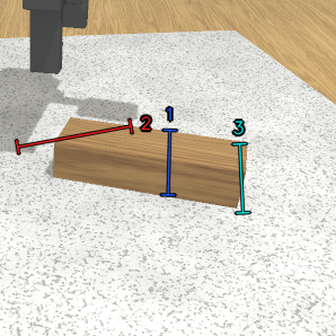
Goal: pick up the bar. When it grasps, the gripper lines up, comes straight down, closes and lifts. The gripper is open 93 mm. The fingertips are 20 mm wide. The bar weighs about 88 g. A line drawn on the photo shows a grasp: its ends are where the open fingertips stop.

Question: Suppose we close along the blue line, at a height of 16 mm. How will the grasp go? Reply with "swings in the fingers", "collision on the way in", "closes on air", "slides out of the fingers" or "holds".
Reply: holds
